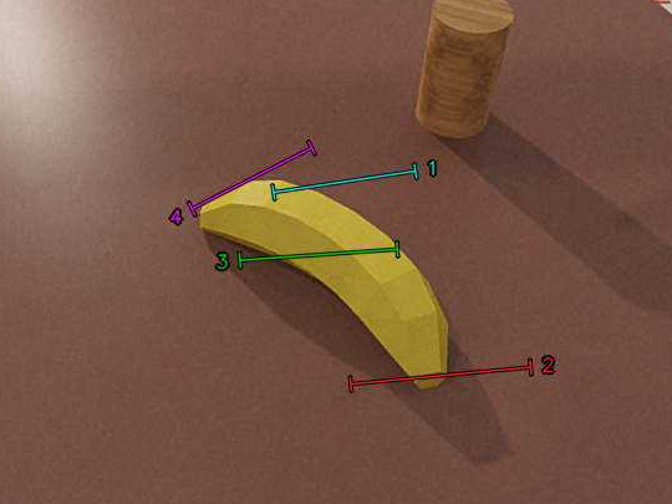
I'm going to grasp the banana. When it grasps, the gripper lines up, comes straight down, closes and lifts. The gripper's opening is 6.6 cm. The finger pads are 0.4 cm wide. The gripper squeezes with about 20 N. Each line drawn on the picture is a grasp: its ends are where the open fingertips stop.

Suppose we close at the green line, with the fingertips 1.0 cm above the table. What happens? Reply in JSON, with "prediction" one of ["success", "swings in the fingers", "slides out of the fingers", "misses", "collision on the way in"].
{"prediction": "success"}
